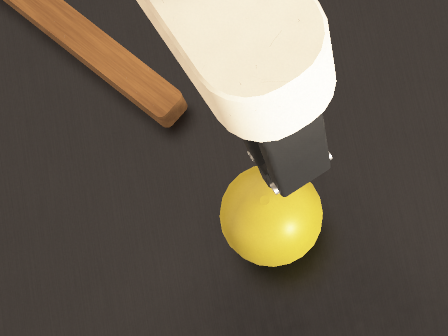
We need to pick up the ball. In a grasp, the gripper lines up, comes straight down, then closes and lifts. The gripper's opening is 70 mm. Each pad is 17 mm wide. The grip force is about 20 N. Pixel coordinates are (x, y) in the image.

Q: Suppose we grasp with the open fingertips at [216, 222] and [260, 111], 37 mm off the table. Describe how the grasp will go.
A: A finger hits the ball on the way in.
